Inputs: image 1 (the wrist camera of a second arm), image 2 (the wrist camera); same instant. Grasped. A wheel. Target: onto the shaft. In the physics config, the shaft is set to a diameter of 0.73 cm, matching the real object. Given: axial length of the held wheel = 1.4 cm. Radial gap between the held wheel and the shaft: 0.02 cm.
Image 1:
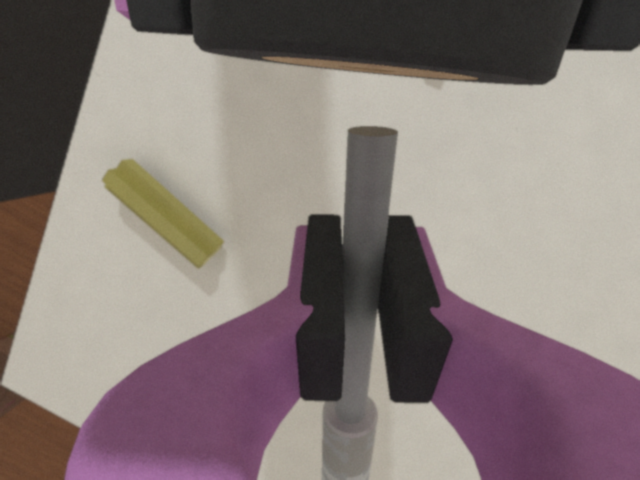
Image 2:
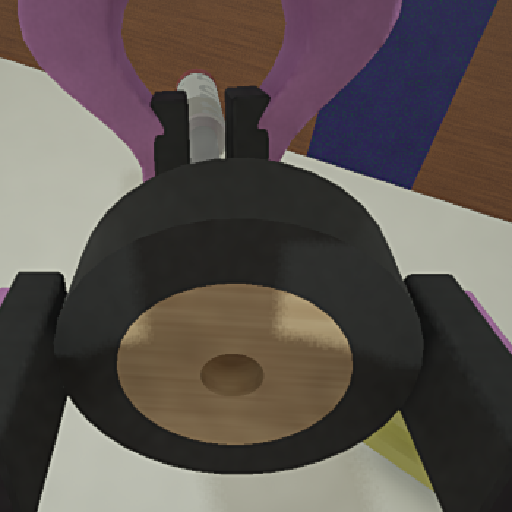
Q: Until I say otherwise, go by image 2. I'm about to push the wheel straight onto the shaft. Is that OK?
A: No. Swing the wheel's back end 5° right and 4° closer to the camera, pivoting on its leading end. Move the wheel 1 mm left. Then push it straight on.
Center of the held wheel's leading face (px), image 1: [367, 69]
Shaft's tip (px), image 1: [372, 130]
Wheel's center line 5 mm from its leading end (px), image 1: [373, 25]
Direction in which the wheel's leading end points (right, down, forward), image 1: [-0.09, 0.89, 0.44]
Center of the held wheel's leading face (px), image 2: [231, 302]
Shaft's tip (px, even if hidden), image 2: [218, 273]
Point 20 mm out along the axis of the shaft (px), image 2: [229, 358]
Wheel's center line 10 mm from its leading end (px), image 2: [231, 352]
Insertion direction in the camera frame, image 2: [0.00, -0.61, 0.79]
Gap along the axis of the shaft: 8 mm
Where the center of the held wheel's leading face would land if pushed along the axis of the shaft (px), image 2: [227, 273]
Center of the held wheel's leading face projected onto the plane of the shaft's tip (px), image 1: [363, 130]
